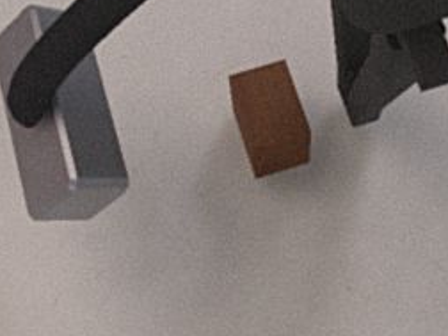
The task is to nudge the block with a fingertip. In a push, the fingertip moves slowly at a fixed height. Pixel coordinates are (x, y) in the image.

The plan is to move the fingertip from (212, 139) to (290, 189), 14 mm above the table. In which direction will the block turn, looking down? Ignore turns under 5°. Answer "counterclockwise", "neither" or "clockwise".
counterclockwise
